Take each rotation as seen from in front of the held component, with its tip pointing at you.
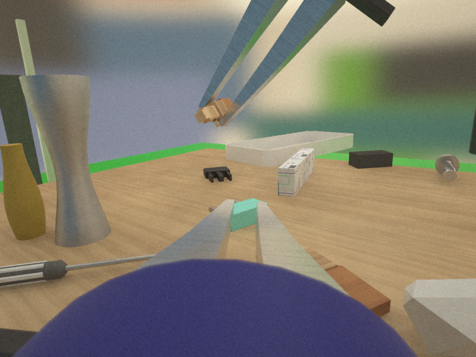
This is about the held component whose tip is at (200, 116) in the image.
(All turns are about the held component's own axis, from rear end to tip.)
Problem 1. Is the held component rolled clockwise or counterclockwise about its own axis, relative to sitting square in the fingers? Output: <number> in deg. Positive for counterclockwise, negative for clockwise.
-24
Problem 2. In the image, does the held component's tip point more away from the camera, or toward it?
Toward
